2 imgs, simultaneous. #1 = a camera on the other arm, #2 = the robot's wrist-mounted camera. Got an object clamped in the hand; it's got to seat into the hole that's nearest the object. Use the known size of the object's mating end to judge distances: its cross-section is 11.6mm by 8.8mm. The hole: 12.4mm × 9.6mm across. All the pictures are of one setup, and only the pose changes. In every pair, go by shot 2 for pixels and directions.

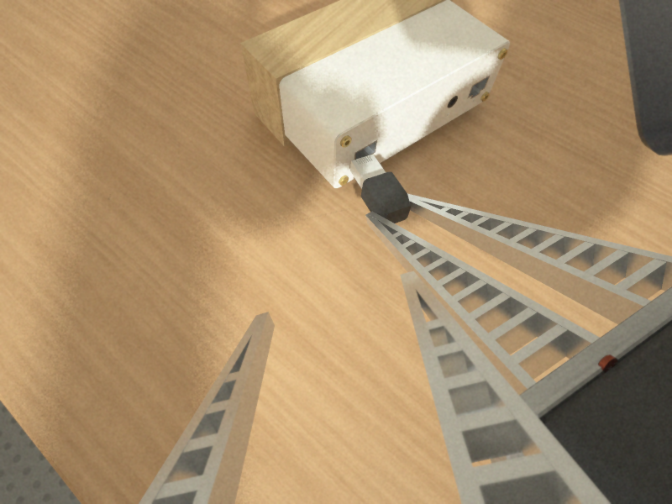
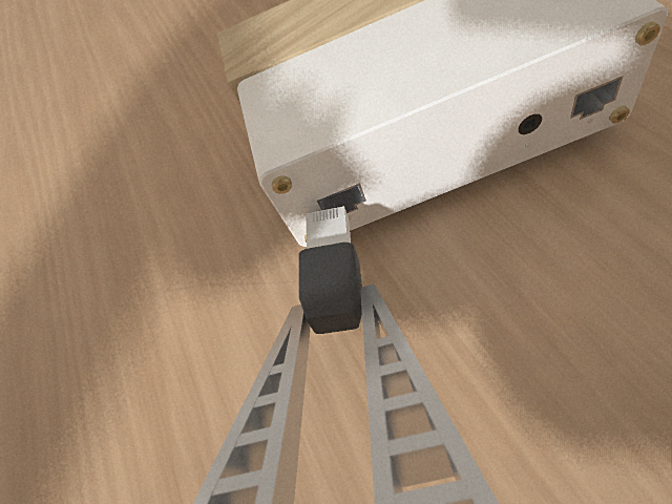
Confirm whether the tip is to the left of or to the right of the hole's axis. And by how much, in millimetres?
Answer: 6 mm left
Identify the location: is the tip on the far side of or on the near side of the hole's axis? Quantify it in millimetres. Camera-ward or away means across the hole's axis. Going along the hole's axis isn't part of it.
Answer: 0 mm
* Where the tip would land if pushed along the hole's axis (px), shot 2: [324, 207]
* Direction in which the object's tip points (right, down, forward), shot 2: [-0.05, -0.82, 0.57]

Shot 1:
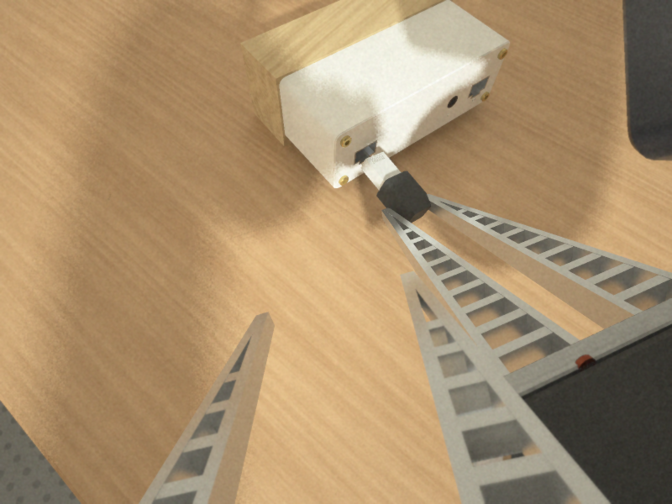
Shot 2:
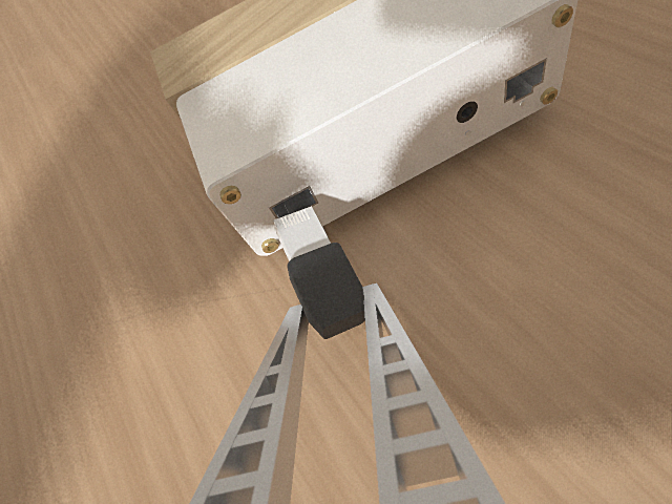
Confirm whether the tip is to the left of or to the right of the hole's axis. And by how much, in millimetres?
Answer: 2 mm left
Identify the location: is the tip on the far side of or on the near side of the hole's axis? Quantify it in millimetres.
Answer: 2 mm to the near side
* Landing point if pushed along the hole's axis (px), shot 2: [285, 203]
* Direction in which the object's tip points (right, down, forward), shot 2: [-0.42, -0.80, 0.43]

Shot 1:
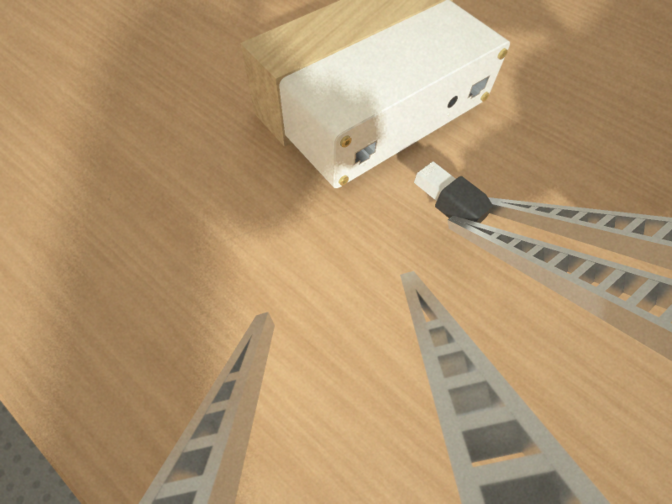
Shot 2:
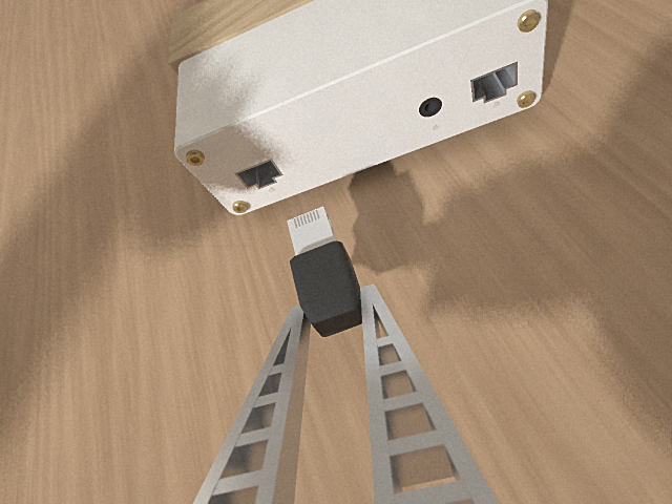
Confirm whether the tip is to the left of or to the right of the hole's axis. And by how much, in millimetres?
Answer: 14 mm right
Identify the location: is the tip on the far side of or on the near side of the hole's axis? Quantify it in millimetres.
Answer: 5 mm to the near side
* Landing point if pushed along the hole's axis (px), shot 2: [298, 158]
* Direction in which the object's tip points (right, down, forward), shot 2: [-0.25, -0.79, 0.56]

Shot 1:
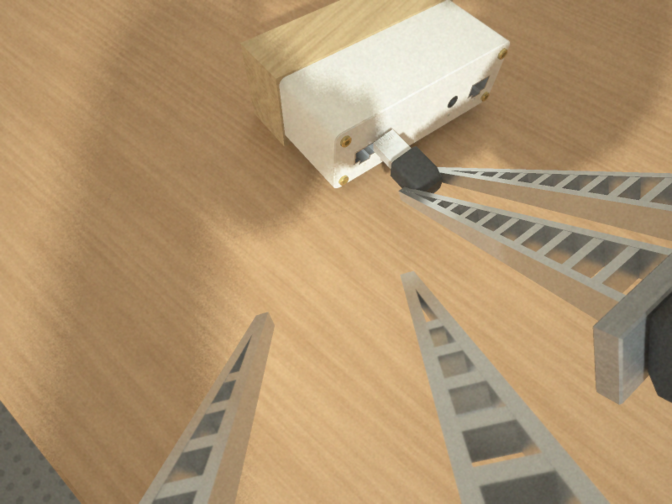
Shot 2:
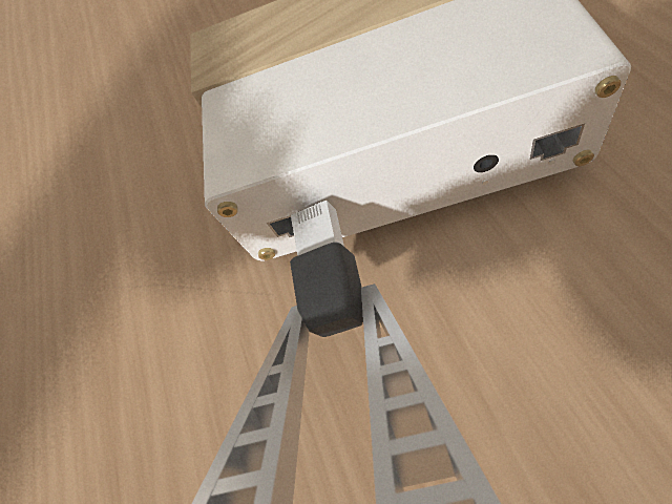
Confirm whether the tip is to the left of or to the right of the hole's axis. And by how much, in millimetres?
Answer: 7 mm right
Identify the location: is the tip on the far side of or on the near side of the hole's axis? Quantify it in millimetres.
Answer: 7 mm to the near side
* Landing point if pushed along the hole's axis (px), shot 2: [312, 206]
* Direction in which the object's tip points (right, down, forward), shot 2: [-0.19, -0.88, 0.45]

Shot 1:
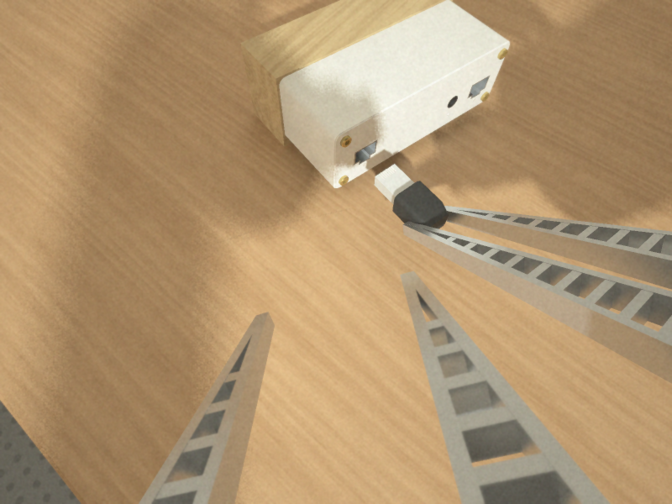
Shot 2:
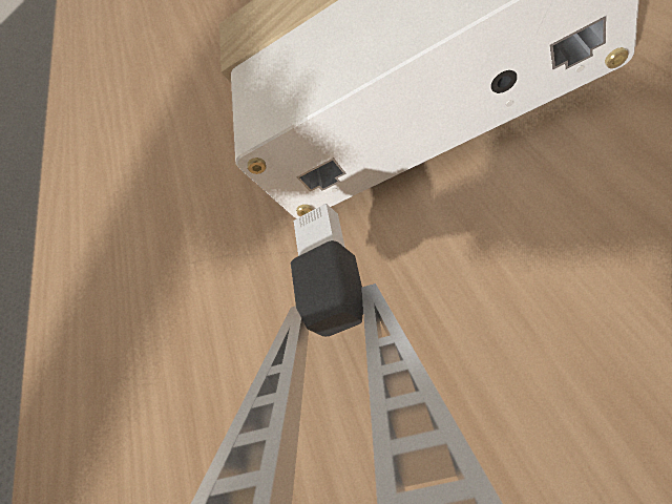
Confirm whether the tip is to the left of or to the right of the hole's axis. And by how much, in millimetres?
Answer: 4 mm left
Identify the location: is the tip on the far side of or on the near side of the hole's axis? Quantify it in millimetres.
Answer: 1 mm to the near side
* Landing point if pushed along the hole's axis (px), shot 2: [308, 174]
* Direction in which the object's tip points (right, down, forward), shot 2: [-0.16, -0.82, 0.55]

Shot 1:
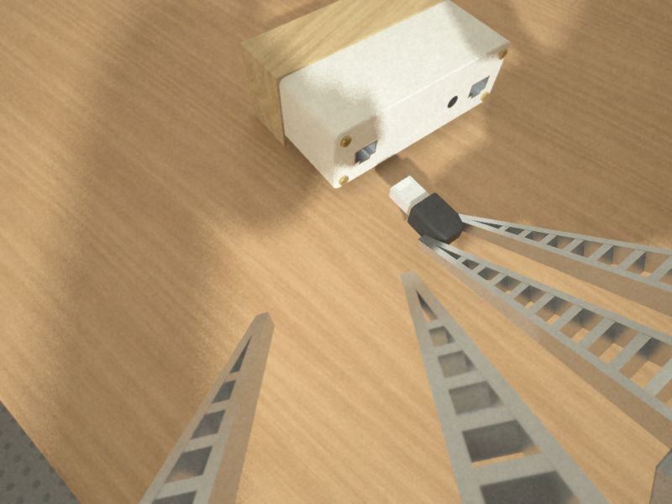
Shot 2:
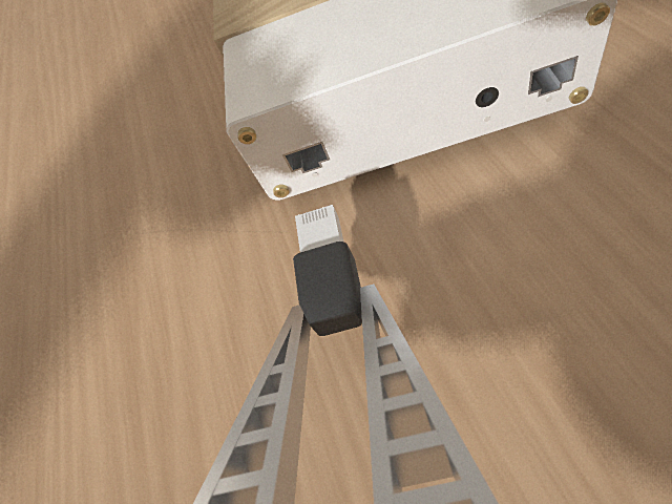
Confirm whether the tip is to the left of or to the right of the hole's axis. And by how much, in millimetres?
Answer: 0 mm
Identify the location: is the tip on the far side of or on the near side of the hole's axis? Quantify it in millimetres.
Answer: 0 mm
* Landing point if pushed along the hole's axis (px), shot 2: [306, 157]
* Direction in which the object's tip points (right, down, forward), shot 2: [-0.16, -0.82, 0.55]
